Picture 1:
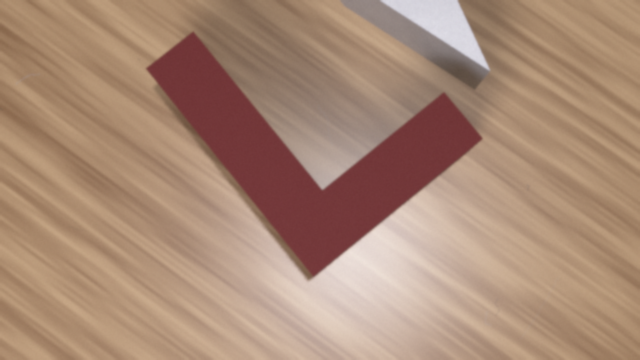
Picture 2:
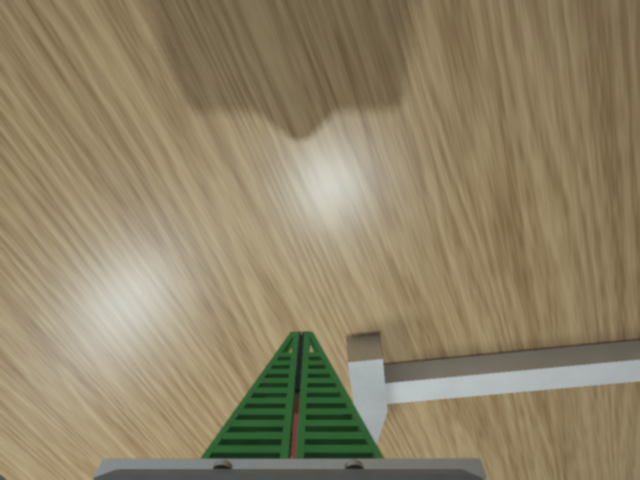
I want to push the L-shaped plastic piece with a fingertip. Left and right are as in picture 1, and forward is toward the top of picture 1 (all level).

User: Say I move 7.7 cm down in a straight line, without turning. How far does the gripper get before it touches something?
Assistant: All the way
